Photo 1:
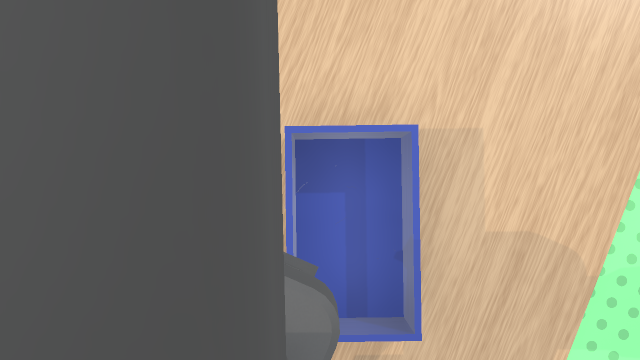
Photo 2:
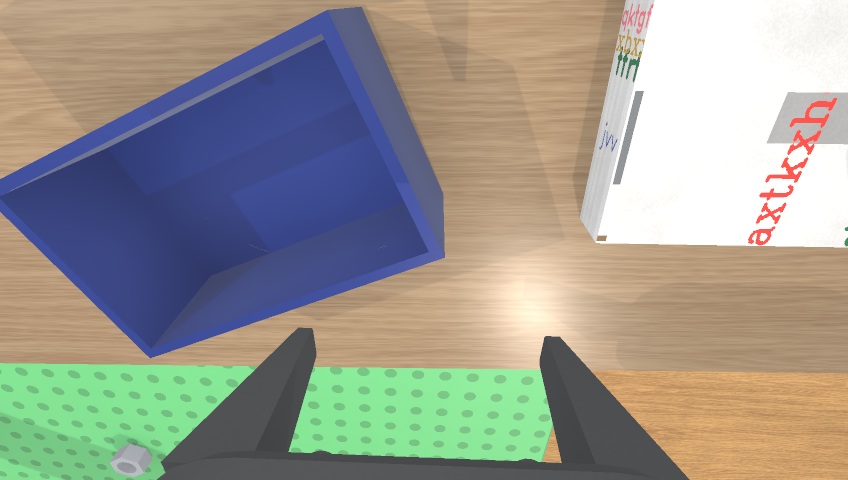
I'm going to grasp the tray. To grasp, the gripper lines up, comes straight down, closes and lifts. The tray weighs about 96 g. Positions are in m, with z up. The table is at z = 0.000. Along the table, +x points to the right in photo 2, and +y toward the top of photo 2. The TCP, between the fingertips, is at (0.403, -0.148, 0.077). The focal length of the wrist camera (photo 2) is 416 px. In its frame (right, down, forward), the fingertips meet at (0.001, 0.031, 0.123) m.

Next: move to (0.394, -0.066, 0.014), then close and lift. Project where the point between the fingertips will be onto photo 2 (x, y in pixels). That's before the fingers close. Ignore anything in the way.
(403, 22)

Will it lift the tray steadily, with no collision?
No.

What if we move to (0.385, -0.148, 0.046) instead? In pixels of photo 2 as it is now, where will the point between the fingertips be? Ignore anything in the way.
(379, 281)

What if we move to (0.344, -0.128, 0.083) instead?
(204, 300)
